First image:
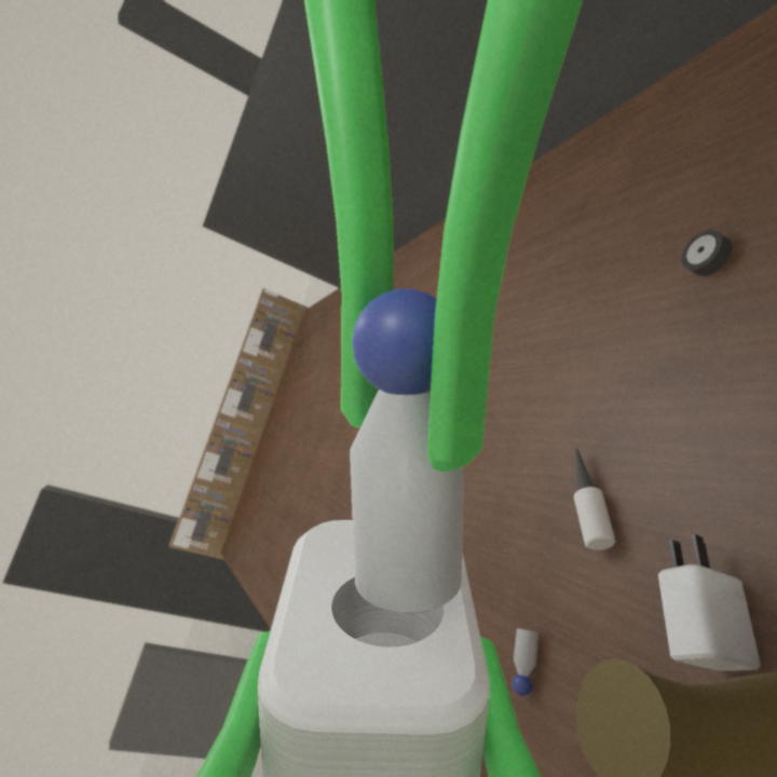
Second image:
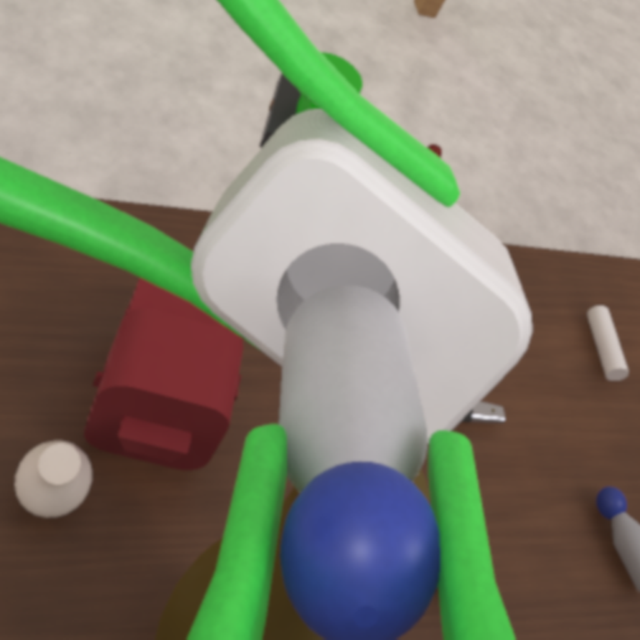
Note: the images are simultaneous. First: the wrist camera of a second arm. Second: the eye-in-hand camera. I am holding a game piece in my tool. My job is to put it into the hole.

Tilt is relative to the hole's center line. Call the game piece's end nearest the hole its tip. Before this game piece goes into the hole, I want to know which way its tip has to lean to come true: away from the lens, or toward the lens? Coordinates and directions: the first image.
Away from the lens
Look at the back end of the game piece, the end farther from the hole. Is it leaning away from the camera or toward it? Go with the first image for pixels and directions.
Away
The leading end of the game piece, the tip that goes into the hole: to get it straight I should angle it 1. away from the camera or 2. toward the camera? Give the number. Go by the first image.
1
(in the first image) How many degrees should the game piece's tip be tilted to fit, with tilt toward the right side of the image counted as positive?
-3°
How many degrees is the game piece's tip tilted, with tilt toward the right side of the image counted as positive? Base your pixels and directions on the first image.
3°
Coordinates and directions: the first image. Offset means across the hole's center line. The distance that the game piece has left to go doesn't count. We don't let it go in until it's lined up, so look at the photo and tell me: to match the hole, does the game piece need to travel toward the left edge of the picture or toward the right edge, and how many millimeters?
Toward the left edge, 2.6 mm
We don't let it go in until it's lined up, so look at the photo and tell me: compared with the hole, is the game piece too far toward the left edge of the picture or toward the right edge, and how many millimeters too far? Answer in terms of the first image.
Toward the right edge, 2.6 mm
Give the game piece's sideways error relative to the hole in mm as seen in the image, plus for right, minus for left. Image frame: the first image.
+2.6 mm
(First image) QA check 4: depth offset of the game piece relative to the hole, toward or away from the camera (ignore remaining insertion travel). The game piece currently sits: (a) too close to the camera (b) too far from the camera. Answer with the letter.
b
